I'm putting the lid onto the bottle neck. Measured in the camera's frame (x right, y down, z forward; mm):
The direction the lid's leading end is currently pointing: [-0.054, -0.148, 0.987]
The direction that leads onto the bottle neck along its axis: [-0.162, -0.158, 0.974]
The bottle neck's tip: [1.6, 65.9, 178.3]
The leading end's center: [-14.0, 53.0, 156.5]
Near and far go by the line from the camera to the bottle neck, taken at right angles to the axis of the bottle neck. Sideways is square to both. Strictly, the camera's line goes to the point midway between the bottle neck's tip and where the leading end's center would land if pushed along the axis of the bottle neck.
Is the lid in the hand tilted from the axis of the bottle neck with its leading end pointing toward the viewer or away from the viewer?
away
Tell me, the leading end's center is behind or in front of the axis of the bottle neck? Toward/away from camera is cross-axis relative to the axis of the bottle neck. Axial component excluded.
in front
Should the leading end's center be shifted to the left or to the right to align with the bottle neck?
right
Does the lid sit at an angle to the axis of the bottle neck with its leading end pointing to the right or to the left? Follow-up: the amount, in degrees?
right, 6 degrees
